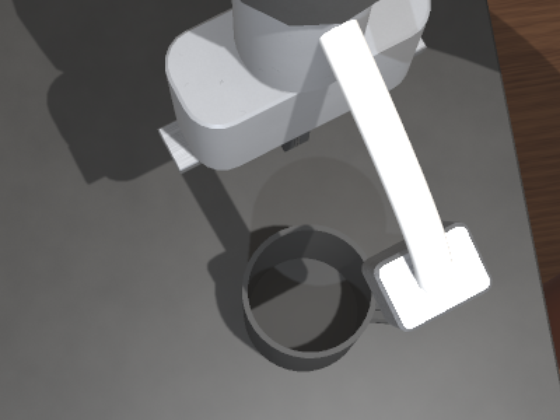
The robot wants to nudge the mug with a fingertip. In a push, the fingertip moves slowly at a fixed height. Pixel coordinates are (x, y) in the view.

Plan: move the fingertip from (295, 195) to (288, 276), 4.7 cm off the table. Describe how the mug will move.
It slides, and turns counterclockwise by about 25° (seen from above).
